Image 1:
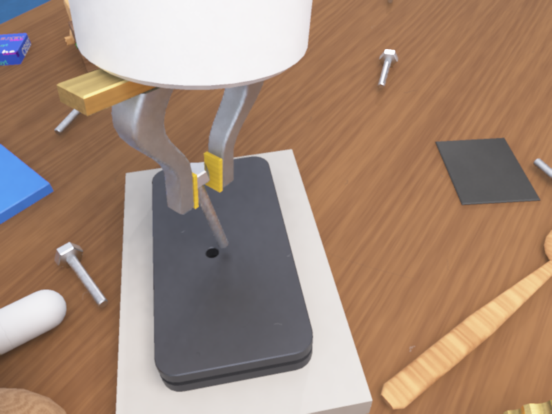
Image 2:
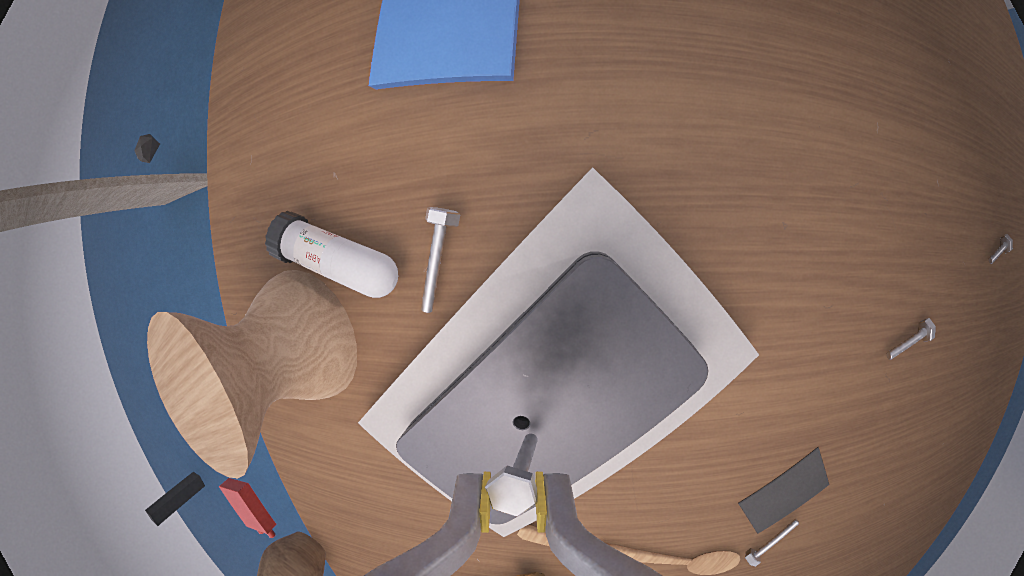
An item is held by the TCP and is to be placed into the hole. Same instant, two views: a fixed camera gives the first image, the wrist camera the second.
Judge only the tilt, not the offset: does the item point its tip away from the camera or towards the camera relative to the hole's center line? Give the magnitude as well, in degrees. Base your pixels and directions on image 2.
15.1° away

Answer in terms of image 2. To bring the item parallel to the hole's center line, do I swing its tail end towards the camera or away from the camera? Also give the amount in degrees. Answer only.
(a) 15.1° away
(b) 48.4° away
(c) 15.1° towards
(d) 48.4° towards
a

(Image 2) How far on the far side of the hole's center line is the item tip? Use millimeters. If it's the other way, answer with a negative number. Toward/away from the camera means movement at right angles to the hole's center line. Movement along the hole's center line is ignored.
3.3

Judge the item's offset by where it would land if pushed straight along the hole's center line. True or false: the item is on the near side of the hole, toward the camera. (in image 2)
False
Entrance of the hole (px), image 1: (212, 252)

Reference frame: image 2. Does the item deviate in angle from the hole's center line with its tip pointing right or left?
Right
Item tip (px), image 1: (223, 245)

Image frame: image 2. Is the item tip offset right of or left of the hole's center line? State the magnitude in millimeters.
4.6 mm right

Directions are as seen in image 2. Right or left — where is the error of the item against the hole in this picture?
Right
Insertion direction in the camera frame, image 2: [0.16, -0.22, 0.96]
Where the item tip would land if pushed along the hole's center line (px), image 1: (224, 250)
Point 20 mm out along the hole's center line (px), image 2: (512, 457)
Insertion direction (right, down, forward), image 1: [0.03, 0.69, 0.72]
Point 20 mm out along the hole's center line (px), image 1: (206, 223)
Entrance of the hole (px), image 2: (521, 423)
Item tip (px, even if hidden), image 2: (531, 439)
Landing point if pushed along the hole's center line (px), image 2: (532, 432)
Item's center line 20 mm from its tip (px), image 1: (208, 211)

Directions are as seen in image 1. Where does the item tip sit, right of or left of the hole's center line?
Right

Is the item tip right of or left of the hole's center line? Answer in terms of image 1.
Right

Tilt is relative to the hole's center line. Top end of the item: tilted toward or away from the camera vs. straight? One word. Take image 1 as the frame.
away
